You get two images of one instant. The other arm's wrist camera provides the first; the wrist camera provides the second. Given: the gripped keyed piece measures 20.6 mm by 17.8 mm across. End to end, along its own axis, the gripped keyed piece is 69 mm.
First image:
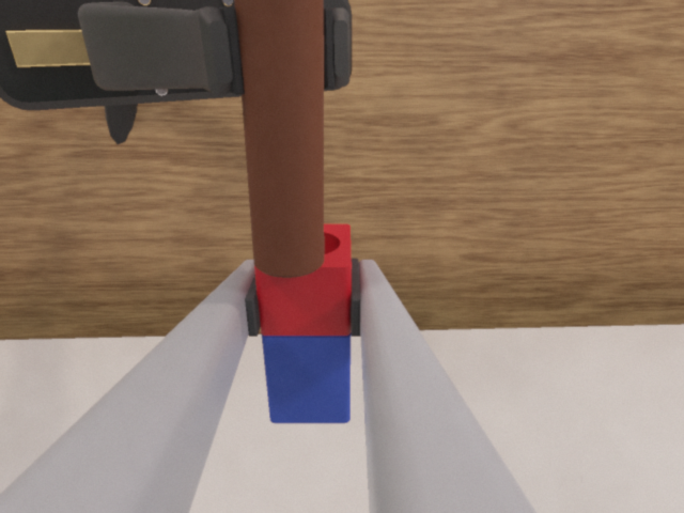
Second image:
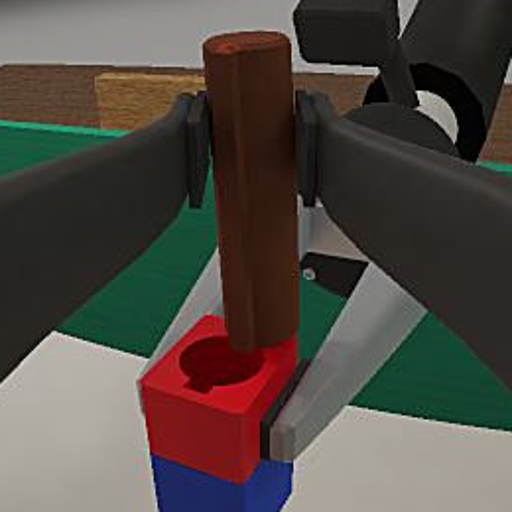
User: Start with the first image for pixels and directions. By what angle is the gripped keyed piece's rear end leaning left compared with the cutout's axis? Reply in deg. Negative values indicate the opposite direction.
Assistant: -1
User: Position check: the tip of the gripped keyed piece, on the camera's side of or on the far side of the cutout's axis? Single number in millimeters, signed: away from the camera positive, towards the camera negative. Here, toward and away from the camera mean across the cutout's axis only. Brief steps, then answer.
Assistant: The first image: tip at (289, 264), cutout at (306, 243)
The second image: tip at (262, 327), cutout at (221, 359)
Let g be the gap along the axis, d the offset away from the first image's camera, and s the offset to the right in the first image
s ≈ -5.0 mm
In the first image it looks -5.2 mm out along the axis: 0.92 g + 0.4 d + 0.01 s = -5.2
In the second image it looks 7.0 mm out along the axis: 0.8 g - 0.55 d + 0.23 s = 7.0
Solving: g = 0.5 mm, d = -14.1 mm
Final answer: -14.1
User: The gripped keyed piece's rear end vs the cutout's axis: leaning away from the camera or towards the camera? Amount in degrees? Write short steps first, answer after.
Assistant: If it were straight, the gripped keyed piece would be seen about 64° from end-on
It's seen about 65° from end-on
Its rear end leans 65 - 64 = 1° away from the camera, so its tip points towards the camera
Final answer: Away, 1°
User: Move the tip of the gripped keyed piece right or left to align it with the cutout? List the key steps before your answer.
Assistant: Tip at (289, 264), cutout at (306, 243)
Gap along the axis ≈ 0.4 mm
Pushed straight in, it lands at (289, 265)
Its miss has a component of 18.5 px left
Scale that way ≈ 3.71 px/mm
Offset = 18.5 / 3.71 = 5.0 mm
Final answer: Right
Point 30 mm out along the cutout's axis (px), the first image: (302, 135)
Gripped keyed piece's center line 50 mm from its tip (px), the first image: (281, 47)
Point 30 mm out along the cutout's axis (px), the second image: (215, 239)
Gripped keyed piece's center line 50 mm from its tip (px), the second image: (251, 125)
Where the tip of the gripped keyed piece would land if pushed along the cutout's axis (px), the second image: (262, 329)
